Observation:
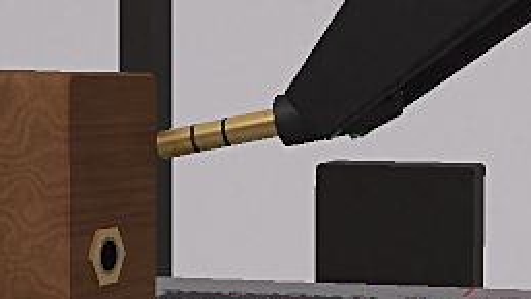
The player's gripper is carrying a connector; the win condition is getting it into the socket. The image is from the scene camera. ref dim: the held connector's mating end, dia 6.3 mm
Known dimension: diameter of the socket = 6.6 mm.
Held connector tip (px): [159, 145]
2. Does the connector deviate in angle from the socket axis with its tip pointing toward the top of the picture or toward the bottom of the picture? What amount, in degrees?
Down, 12°
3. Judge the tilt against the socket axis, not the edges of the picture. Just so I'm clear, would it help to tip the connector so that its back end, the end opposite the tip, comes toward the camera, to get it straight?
Yes
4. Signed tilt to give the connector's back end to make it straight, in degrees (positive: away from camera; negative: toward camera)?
-5°
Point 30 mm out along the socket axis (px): [233, 263]
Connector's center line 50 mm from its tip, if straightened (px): [364, 152]
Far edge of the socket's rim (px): [116, 255]
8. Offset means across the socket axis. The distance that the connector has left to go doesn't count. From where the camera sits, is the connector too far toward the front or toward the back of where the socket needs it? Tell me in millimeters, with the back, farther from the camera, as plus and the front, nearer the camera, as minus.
+14.7 mm
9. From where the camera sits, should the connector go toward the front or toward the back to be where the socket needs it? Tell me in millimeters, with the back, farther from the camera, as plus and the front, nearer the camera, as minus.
-14.7 mm
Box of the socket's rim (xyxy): [100, 241, 116, 271]
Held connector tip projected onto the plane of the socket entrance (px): [148, 145]
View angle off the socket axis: 59°
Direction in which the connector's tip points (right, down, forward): [-0.96, 0.18, 0.23]
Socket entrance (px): [108, 256]
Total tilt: 13°
